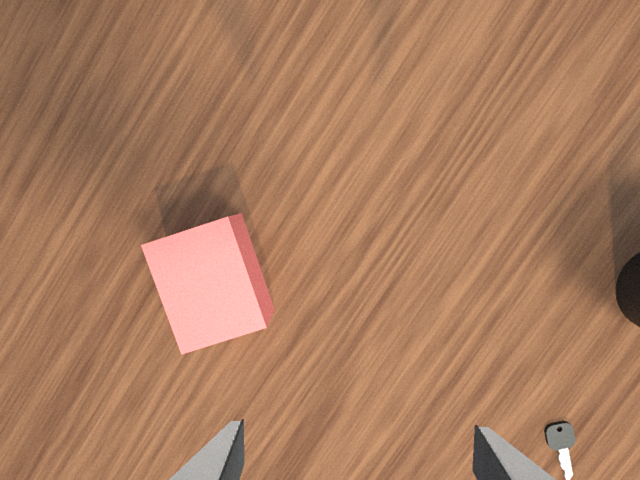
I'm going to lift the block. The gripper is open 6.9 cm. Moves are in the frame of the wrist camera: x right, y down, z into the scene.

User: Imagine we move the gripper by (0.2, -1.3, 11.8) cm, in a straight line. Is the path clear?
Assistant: Yes.
